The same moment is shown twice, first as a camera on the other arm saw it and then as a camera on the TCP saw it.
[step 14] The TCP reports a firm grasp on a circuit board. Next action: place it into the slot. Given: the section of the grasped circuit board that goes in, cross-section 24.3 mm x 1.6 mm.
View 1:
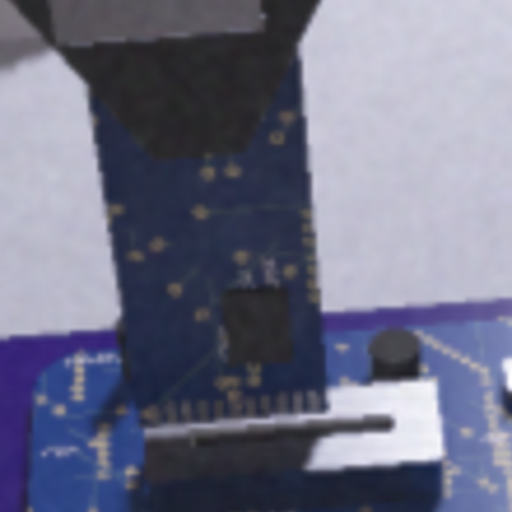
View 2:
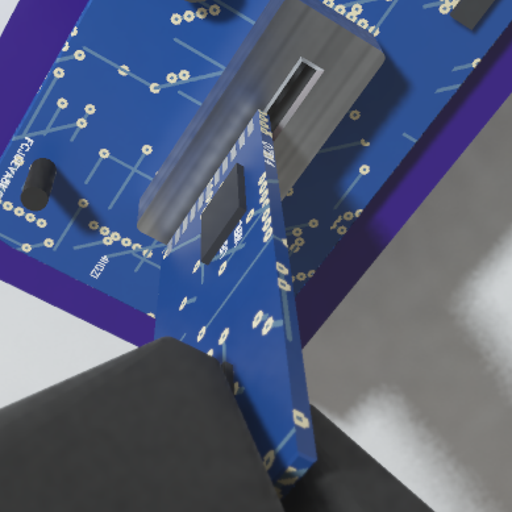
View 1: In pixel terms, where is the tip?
(234, 417)
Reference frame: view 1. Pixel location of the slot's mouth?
(292, 430)
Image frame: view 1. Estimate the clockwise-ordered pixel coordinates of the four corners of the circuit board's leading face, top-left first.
(139, 421), (329, 405), (330, 413), (139, 429)
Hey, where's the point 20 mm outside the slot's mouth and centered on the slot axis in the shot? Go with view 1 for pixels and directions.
(280, 310)
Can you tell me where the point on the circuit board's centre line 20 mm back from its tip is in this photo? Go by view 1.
(220, 295)
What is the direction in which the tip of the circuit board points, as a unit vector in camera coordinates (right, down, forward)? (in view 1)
[0.01, 0.72, 0.69]
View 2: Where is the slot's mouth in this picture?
(255, 145)
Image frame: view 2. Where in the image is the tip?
(213, 185)
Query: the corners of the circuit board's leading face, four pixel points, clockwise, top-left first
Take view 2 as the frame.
(258, 108), (269, 114), (172, 257), (162, 251)
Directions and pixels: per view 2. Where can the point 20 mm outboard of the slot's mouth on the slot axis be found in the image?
(265, 219)
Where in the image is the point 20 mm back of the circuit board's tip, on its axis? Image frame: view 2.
(213, 263)
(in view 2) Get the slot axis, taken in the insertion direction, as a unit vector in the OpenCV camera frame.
[0.00, -0.48, 0.88]
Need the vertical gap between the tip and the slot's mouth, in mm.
1 mm
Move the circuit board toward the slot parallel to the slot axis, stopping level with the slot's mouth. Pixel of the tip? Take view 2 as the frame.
(213, 181)
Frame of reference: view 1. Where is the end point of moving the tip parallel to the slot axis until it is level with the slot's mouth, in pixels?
(235, 424)
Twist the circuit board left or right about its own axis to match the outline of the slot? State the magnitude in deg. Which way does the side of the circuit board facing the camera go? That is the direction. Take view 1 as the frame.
left, 1°
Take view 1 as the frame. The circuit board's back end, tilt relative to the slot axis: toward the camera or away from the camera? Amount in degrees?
away, 1°
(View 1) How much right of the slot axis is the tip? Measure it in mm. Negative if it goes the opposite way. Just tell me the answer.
-7
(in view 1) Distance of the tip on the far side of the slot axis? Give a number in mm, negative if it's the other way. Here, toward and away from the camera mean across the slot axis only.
+2
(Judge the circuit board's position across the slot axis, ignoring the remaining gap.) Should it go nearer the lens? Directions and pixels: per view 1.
Yes
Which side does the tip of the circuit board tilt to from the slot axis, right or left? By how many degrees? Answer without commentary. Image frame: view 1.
0°
